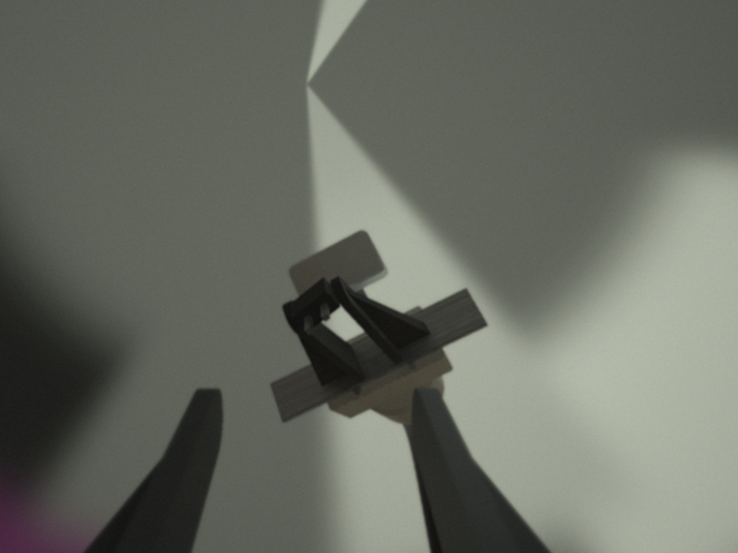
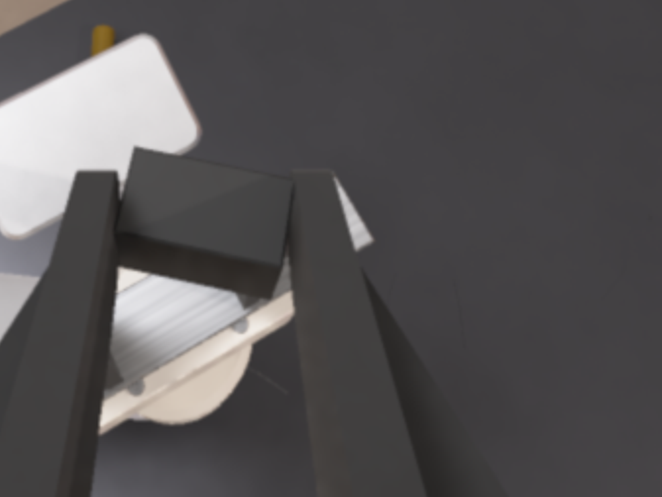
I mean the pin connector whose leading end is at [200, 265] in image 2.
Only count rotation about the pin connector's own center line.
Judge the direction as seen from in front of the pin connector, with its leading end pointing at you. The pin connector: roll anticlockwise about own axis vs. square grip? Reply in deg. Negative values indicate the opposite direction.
11.4
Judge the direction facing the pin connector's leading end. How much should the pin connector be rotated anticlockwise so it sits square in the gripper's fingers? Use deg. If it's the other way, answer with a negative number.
-11.4
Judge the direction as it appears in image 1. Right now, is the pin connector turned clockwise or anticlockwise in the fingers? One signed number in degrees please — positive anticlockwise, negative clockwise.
11.4
